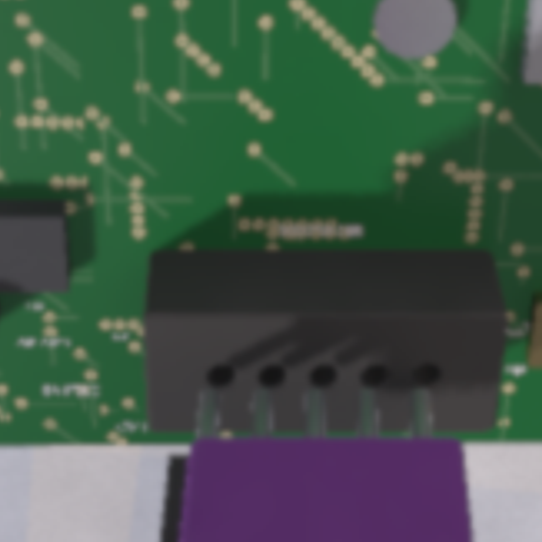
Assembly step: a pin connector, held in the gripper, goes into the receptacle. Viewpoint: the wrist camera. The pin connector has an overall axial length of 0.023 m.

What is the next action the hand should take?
Swing the pin connector's back end 2.8° right and 5.0° closer to the camera, pivoting on its leading end. Shift the pin connector 0.1 cm right. Then push it straight in.

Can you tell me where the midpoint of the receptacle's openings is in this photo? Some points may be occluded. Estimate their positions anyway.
[325, 376]

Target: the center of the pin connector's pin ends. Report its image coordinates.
[315, 395]

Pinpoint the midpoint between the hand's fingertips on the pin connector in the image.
[327, 534]

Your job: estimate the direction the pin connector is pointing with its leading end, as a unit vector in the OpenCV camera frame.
[0.00, -0.65, 0.76]
